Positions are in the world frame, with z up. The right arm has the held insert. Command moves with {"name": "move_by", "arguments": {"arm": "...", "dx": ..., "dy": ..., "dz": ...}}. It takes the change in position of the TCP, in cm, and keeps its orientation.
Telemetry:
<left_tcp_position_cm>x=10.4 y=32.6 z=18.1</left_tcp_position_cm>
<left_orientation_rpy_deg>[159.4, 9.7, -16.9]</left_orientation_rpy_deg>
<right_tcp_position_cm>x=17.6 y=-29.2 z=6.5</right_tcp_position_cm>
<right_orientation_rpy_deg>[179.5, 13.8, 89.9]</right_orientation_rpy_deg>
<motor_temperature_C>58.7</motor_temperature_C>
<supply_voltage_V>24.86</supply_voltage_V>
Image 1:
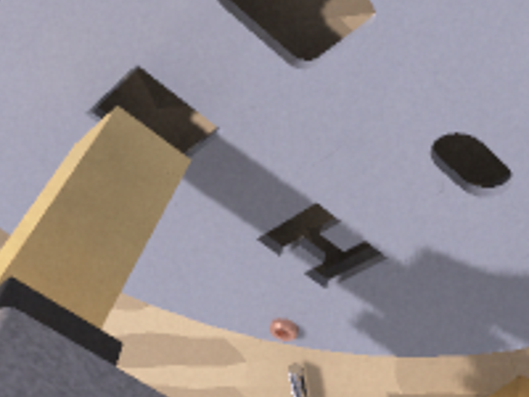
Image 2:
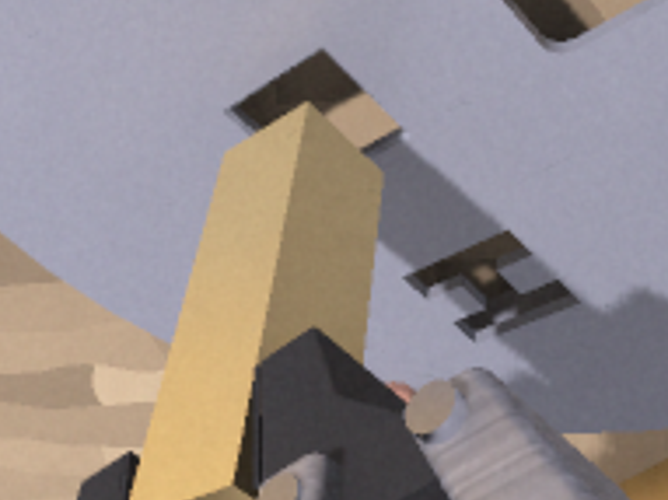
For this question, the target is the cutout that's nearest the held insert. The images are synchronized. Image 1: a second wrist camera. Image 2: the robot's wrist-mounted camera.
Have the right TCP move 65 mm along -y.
{"name": "move_by", "arguments": {"arm": "right", "dx": 0.0, "dy": -6.5, "dz": 0.0}}
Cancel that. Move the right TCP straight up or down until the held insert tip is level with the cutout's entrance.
{"name": "move_by", "arguments": {"arm": "right", "dx": 0.0, "dy": 0.0, "dz": -0.8}}
